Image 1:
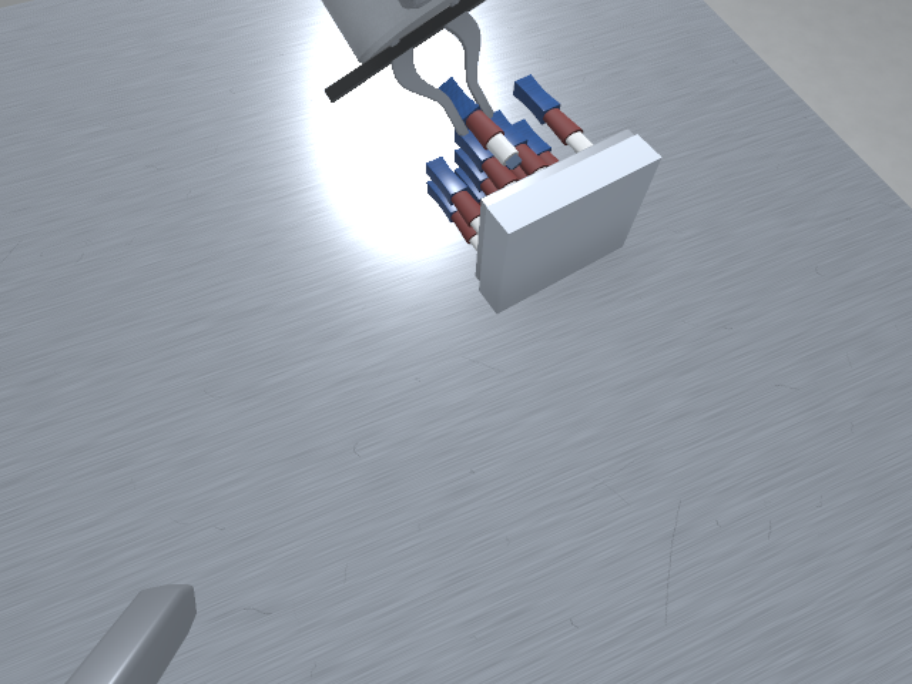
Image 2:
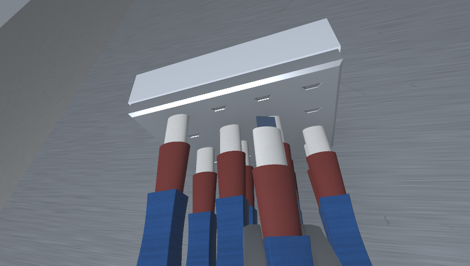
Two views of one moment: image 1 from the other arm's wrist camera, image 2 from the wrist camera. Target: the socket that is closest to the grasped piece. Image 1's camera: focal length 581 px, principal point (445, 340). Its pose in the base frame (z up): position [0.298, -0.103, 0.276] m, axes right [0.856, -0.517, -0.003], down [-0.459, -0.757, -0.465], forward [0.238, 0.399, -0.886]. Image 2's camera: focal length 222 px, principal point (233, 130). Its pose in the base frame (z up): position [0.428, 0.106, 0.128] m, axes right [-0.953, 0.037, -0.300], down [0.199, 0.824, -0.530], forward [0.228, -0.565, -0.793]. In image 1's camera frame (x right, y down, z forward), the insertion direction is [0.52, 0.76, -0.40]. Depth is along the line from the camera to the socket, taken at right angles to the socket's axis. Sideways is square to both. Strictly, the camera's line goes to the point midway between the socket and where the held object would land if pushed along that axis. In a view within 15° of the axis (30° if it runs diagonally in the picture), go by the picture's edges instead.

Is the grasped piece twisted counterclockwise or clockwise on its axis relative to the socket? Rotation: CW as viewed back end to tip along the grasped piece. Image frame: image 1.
clockwise
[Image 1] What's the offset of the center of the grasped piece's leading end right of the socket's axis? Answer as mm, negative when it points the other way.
+1.5
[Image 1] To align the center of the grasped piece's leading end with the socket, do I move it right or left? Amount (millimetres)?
1.5 mm left
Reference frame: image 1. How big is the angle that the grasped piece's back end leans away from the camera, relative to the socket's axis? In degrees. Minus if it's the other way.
+1
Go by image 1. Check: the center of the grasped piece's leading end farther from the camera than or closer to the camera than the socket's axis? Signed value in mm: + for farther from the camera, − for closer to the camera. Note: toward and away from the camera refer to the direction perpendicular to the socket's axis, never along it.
-2.0
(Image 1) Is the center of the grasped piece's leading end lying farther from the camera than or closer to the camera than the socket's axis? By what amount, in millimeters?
2.0 mm closer
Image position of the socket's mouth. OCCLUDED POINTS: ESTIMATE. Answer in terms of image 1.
(529, 185)
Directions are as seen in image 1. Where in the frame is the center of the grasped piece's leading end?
(517, 165)
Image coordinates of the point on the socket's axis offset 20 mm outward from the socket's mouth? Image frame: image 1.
(506, 158)
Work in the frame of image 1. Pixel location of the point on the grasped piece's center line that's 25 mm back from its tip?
(489, 135)
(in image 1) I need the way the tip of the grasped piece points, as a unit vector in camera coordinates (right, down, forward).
[0.52, 0.75, -0.41]
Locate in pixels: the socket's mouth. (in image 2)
(263, 98)
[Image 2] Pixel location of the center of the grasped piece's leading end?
(264, 117)
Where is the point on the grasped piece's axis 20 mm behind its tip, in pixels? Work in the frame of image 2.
(272, 169)
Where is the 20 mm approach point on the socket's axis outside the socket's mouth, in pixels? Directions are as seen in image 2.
(269, 141)
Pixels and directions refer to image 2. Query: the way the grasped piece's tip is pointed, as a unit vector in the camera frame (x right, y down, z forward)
[-0.04, -0.83, 0.56]
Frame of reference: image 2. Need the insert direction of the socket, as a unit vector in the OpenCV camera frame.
[-0.04, -0.82, 0.57]
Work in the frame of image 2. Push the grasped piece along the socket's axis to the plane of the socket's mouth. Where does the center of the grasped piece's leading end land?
(261, 94)
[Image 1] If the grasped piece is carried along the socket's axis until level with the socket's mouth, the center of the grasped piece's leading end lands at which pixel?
(530, 181)
